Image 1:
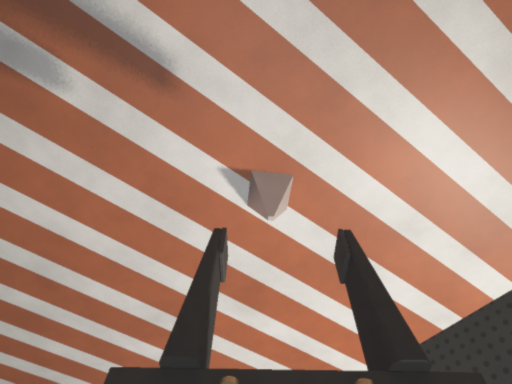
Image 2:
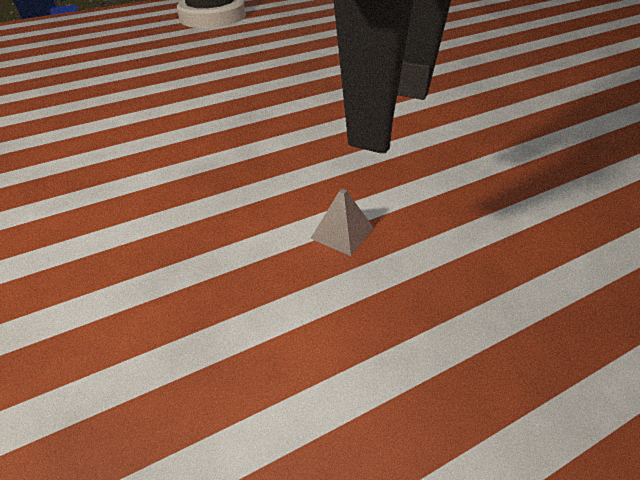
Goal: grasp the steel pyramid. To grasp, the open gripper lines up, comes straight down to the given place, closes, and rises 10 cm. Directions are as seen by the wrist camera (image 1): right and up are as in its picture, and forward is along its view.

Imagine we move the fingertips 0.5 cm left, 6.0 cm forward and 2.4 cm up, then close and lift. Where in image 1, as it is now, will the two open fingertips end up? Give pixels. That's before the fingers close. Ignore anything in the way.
(228, 188) and (304, 189)

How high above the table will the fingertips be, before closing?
1.8 cm

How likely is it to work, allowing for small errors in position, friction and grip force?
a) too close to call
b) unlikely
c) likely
a

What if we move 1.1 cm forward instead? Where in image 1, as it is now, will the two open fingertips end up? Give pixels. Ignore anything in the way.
(229, 238) and (329, 239)

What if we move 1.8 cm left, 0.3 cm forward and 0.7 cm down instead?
(186, 256) and (292, 257)

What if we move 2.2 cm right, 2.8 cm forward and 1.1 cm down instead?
(275, 255) and (365, 256)

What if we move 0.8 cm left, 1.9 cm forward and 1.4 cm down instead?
(215, 264) and (310, 265)
